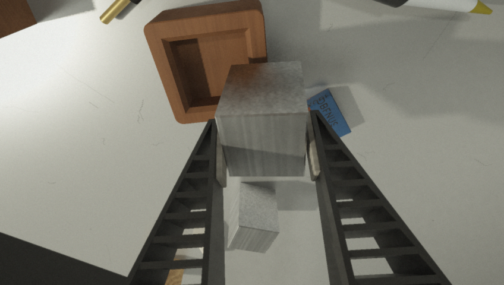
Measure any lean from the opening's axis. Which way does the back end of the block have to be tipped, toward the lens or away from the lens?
Toward the lens
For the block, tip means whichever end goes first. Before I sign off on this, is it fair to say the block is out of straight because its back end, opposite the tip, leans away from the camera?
Yes
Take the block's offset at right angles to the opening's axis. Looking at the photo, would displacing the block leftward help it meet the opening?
Yes
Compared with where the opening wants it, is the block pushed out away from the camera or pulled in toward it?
Pushed out
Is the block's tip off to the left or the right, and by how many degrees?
The right, 5°
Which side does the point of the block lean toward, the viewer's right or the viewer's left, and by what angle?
The viewer's right, 5°
